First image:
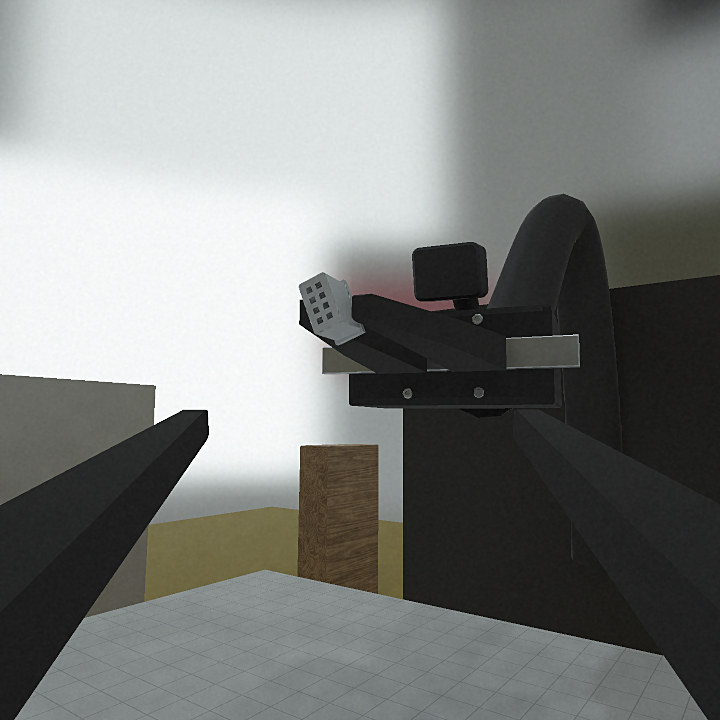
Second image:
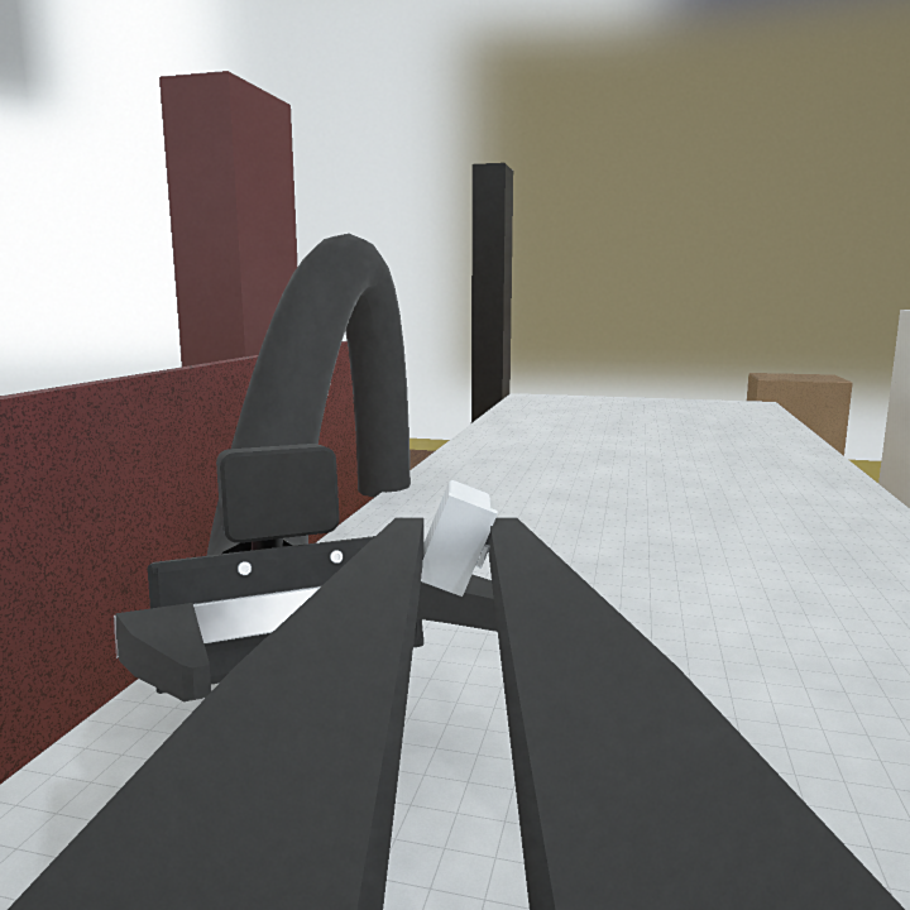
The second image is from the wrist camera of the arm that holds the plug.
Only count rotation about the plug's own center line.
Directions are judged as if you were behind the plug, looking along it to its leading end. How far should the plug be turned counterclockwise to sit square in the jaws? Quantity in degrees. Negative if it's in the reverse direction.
22
